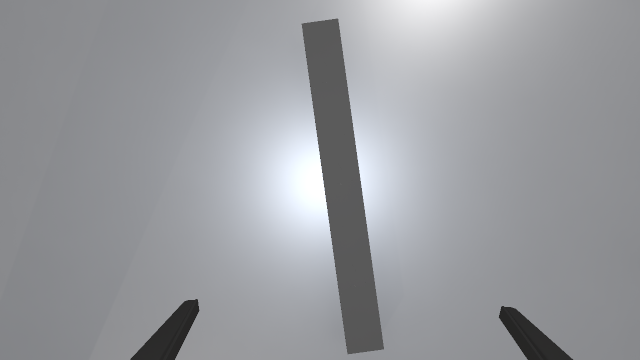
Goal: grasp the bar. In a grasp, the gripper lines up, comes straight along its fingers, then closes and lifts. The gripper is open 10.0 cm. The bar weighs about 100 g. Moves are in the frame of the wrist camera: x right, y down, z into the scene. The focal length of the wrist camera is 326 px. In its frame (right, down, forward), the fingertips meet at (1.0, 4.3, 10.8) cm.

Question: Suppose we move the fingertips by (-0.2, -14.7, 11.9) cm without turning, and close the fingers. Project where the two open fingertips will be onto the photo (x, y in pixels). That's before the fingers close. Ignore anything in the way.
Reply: (259, 28) and (402, 31)

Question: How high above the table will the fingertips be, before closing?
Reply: 2.4 cm

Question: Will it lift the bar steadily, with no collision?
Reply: No.

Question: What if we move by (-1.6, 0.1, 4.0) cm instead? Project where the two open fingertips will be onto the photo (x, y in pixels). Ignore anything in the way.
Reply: (195, 274) and (414, 278)

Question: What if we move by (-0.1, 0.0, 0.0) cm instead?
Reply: (195, 304) and (496, 311)
